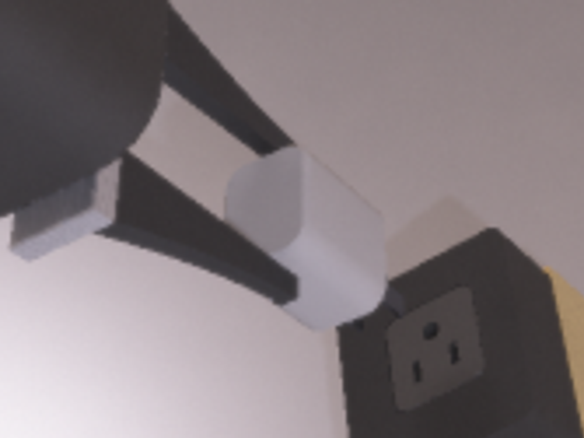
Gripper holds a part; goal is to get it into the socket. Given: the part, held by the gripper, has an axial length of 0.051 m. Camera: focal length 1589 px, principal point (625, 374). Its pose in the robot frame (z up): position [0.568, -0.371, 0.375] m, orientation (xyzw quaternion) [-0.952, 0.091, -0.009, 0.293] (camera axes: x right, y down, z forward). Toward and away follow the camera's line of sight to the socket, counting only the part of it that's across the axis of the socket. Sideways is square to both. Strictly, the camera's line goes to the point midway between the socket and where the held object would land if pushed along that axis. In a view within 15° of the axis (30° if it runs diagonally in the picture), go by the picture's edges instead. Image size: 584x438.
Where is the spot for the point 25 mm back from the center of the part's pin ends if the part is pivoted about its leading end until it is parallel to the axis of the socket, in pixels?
(323, 255)
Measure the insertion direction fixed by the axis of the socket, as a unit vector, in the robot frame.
[0.45, 0.01, -0.89]
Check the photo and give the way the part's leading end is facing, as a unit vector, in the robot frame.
[0.43, 0.03, -0.90]
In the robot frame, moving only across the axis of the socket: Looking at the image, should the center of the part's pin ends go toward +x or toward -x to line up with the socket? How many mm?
3 mm -x
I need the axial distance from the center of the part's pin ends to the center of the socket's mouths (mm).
30
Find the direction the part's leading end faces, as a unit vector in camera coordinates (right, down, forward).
[0.45, 0.41, 0.80]
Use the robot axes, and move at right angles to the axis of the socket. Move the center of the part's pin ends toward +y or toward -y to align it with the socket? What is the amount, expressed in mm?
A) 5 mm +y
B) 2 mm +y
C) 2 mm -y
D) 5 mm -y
B
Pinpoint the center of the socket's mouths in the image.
(433, 347)
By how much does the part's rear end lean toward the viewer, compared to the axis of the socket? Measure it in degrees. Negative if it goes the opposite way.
2
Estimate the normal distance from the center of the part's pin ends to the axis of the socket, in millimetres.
4
